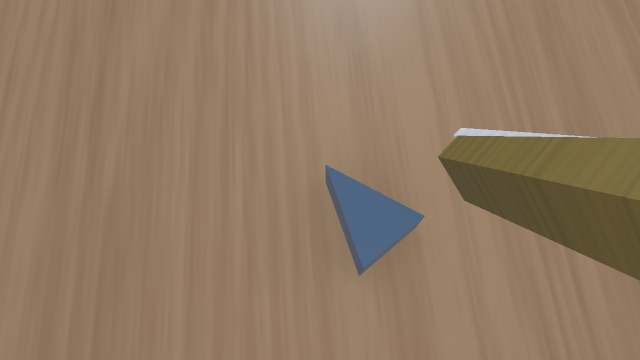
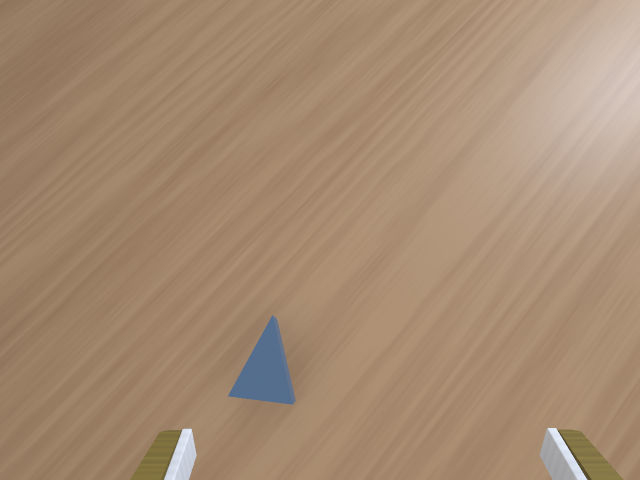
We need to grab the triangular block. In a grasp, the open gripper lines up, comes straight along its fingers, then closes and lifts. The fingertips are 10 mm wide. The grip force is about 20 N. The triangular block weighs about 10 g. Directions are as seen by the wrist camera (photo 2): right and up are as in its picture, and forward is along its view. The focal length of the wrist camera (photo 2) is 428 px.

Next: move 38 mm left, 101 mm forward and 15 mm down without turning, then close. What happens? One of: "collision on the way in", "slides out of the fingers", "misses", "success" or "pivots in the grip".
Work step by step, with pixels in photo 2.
Open fingertips: [177, 376] and [357, 375]
Their height above the table: 9 mm
Way in: clear.
The fingers overlap it by 15 mm from their tips.
Width at the pads: 30 mm
Once gripped, the pads press on it head-on.
Weight: about 10 g
Center of mass: [267, 370]
The pads can hold that.
Answer: success

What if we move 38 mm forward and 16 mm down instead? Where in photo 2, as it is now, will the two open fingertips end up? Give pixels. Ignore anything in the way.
[226, 435] and [484, 434]

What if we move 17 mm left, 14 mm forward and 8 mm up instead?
[149, 391] and [455, 390]
